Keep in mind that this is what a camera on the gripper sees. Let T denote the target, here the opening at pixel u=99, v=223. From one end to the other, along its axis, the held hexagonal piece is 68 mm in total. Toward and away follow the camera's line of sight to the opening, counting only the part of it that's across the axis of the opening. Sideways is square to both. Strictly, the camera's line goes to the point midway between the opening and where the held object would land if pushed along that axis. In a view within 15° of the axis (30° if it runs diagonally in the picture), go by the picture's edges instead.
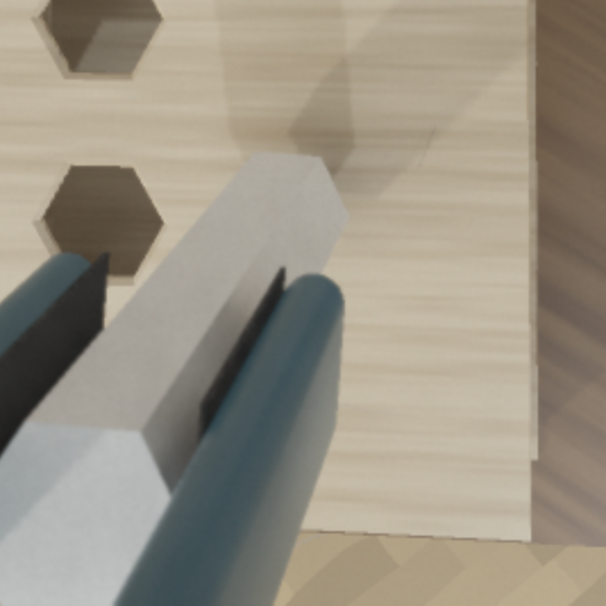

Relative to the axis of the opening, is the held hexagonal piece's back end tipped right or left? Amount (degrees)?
1 deg right
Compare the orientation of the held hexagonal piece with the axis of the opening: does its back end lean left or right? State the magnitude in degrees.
1 deg right
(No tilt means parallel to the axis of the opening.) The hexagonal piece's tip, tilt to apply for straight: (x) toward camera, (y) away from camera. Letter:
x
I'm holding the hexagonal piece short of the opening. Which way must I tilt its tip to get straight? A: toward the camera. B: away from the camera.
A
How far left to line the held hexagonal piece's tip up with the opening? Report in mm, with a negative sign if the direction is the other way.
+22.0
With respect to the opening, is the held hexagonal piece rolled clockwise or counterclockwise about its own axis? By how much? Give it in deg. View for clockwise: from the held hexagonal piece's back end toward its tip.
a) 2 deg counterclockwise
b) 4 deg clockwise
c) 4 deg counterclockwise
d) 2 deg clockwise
b
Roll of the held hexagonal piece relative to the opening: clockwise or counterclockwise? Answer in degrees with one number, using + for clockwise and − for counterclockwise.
+4
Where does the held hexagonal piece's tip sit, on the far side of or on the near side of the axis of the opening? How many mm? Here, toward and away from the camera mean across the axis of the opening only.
29.8 mm to the near side
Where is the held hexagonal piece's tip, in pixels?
(283, 211)
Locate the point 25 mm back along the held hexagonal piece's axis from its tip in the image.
(232, 289)
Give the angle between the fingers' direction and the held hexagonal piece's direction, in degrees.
0
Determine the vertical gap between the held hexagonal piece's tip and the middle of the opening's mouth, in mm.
7.7
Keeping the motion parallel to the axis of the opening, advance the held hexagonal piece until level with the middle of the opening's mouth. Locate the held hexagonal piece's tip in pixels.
(298, 191)
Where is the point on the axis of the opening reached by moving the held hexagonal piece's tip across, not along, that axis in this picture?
(75, 245)
